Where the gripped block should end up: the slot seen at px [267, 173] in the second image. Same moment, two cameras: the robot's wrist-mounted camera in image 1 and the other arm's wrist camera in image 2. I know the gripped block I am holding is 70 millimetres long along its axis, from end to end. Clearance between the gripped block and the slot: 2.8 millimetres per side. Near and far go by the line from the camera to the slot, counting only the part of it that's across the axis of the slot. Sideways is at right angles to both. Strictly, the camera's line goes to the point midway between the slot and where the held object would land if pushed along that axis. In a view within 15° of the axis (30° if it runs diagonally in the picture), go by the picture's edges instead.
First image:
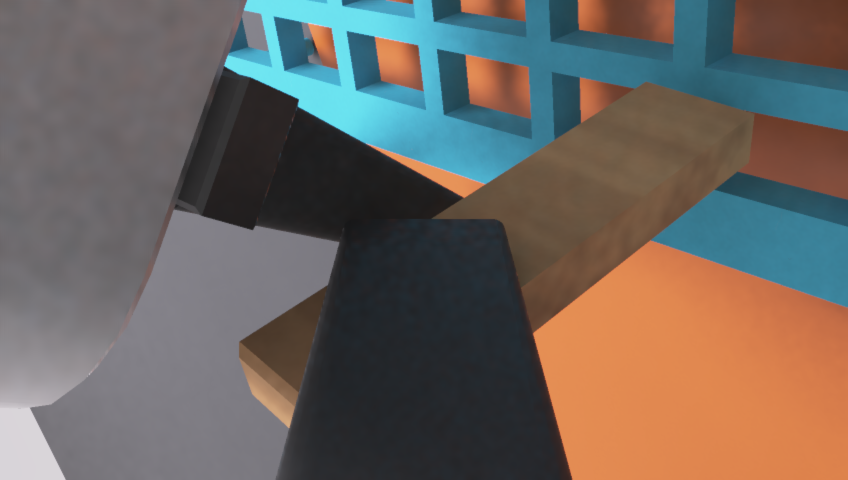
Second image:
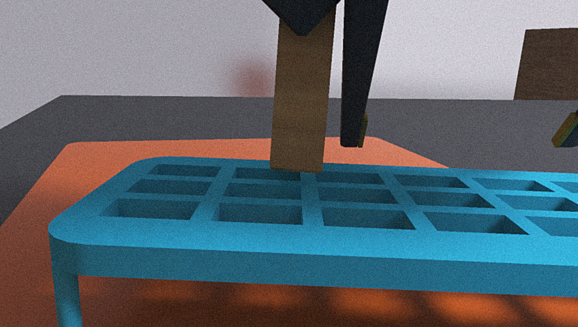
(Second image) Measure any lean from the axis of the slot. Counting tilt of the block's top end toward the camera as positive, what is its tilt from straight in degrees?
-6°
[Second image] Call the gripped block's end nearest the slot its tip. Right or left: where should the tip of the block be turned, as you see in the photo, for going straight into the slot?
right
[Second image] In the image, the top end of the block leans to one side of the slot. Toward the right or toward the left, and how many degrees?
Toward the right, 2°
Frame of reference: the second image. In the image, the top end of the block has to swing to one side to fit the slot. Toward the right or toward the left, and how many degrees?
Toward the left, 2°
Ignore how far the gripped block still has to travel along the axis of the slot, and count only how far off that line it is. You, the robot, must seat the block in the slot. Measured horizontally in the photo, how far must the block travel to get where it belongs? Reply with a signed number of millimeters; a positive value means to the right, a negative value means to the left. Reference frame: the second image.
-9.5 mm
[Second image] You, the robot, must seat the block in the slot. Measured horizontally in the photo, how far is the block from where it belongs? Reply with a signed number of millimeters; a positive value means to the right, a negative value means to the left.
+9.5 mm
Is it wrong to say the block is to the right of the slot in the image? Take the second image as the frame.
No
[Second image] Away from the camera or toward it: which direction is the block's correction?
Away from the camera.
